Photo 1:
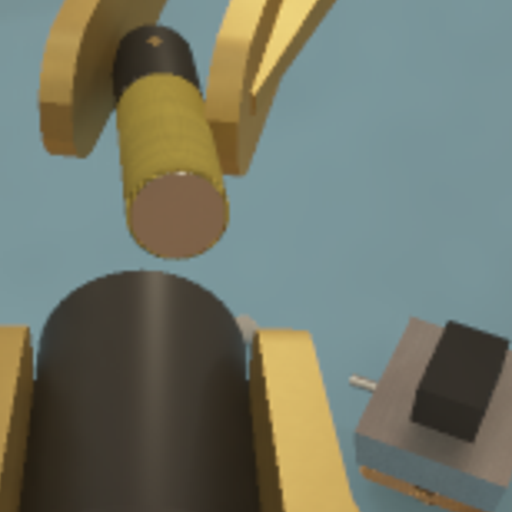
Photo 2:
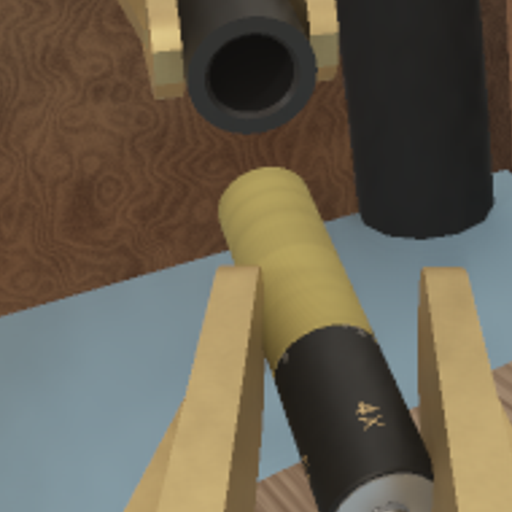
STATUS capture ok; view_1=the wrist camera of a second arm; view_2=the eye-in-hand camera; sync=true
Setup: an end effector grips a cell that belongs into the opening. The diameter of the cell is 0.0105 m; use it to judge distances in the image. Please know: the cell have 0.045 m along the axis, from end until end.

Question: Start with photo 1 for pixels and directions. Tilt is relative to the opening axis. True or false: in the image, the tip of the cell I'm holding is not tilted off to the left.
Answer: True
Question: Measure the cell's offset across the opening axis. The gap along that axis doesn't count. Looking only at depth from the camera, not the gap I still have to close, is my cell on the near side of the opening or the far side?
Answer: It's on the far side.
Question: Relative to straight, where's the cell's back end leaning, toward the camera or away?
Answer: It's leaning away from the camera.
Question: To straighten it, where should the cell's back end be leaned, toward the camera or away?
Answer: It should be leaned toward the camera.
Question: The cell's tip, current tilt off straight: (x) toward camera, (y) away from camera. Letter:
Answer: x
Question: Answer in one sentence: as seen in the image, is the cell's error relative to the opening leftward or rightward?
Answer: Its error is rightward.
